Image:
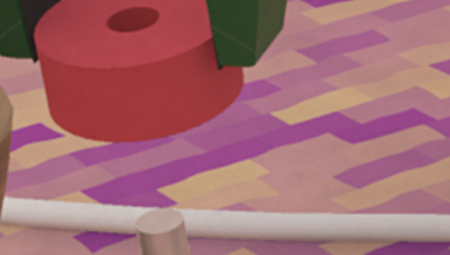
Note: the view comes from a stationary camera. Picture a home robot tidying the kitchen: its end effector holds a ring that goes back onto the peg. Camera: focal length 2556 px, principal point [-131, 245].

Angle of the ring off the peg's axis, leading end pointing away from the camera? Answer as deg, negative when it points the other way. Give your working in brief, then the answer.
If it were straight, the ring would be seen about 63° from end-on
It's seen about 62° from end-on
Its rear end leans 63 - 62 = 1° closer to the camera, so its leading end points farther from the camera
Final answer: 1
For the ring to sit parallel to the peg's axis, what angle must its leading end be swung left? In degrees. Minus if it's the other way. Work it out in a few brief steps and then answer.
Leading end at [145, 93]
10 mm back along its center line: [137, 43]
If it were straight, that would be at [136, 43]
The difference has a component of 0.8 px right
At about 5.75 px/mm, that's 0.8 / 5.75 = 0.1 mm
Its rear end leans asin(0.1 / 10) = 1° that way, so its leading end points left
Final answer: -1
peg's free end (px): [159, 220]
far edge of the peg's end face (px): [157, 208]
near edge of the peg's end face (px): [161, 232]
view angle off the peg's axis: 60 degrees
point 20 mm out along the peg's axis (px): [140, 125]
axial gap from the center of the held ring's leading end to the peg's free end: 26.5 mm
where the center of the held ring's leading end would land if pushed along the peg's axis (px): [170, 221]
